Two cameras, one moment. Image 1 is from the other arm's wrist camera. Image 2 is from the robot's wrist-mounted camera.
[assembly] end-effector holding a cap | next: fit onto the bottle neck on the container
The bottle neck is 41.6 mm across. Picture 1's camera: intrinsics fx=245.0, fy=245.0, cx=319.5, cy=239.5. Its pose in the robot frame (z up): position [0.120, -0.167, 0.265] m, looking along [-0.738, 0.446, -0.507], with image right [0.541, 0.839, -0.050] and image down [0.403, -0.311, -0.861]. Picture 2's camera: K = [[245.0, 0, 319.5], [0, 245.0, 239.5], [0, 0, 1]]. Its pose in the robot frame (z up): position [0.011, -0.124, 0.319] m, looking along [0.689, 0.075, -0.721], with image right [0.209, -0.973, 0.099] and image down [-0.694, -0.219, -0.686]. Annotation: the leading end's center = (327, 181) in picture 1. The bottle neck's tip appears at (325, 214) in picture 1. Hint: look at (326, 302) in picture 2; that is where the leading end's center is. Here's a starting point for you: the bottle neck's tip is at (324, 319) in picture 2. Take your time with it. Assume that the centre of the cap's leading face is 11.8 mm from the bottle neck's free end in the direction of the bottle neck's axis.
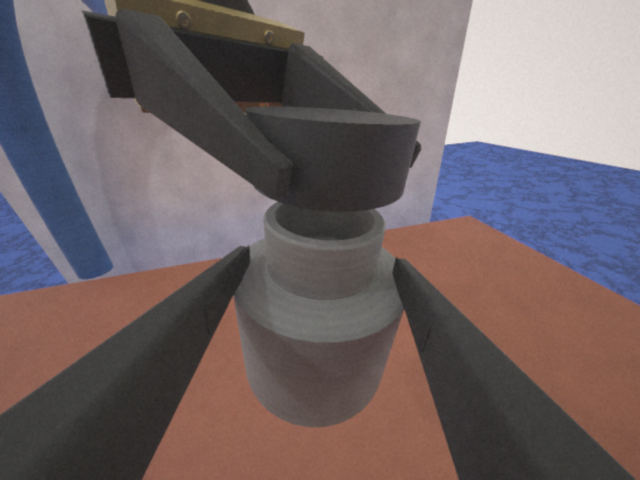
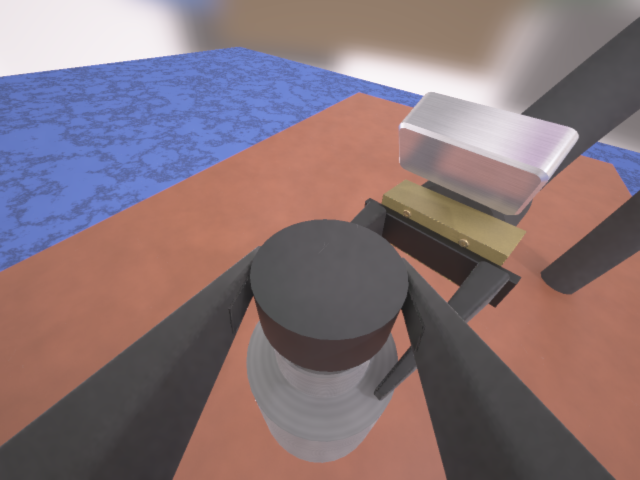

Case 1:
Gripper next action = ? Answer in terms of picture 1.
It's lined up and straight, so guide it straight on.
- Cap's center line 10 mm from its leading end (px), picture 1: (330, 148)
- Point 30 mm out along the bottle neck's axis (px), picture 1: (332, 117)
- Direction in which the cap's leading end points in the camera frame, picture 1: [-0.06, 0.86, 0.52]
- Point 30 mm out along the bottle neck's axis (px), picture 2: (329, 267)
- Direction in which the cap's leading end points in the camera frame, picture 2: [-0.03, 0.75, 0.66]
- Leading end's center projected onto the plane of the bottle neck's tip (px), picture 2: (324, 319)
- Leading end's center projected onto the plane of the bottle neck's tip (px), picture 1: (325, 214)
